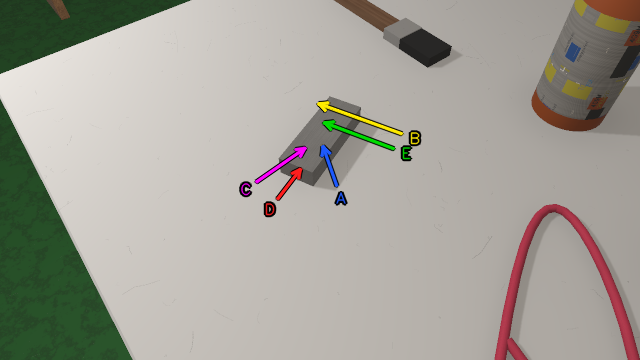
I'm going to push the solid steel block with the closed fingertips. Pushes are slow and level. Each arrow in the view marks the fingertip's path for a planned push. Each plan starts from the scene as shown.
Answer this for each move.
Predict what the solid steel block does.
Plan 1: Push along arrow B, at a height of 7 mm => It slides, and turns counterclockwise by about 45° (seen from above).
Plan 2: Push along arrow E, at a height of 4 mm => It slides, and turns counterclockwise by about 40° (seen from above).
